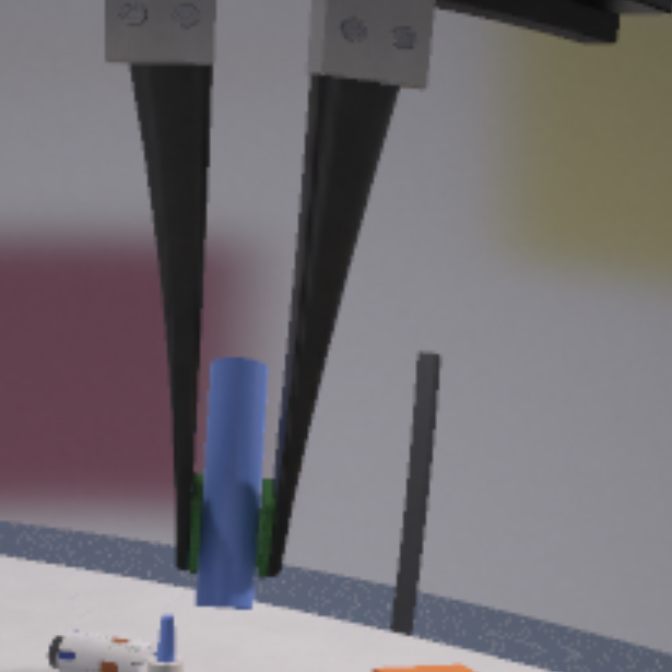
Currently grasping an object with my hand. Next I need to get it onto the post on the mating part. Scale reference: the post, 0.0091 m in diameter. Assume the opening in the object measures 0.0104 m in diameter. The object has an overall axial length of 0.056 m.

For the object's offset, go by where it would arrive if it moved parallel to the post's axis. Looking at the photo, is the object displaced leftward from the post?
No
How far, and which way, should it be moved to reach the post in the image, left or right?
12.2 mm left
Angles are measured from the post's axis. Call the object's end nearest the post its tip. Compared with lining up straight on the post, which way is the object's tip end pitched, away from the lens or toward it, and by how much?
Toward the lens, 15°
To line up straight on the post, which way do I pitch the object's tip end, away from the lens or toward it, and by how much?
Away from the lens, 15°
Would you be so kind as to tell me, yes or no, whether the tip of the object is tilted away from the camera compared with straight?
No
